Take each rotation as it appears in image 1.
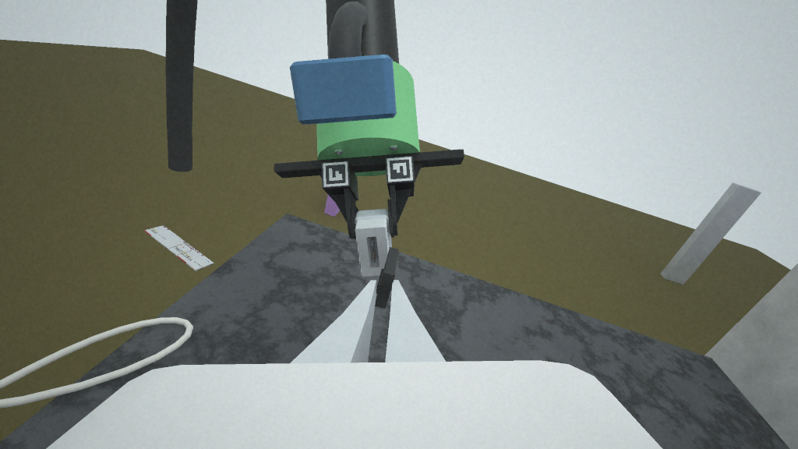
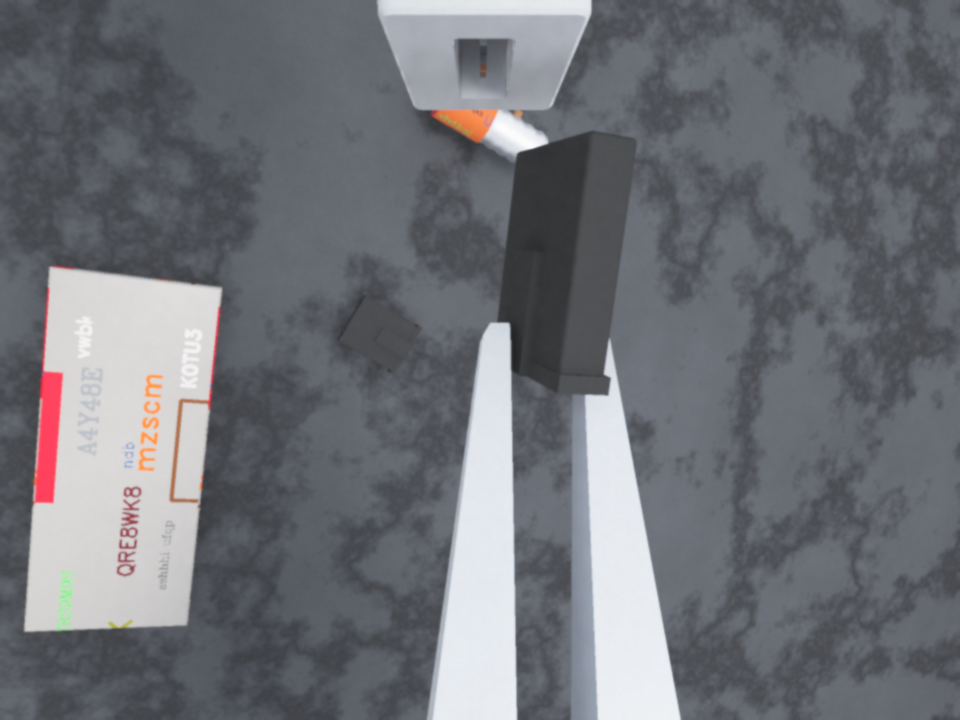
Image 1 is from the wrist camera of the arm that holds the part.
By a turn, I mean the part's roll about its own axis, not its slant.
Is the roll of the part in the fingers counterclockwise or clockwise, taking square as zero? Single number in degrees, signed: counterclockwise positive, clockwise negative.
-15

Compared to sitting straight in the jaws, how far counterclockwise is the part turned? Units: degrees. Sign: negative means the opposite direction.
-15

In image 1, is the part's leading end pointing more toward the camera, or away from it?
away
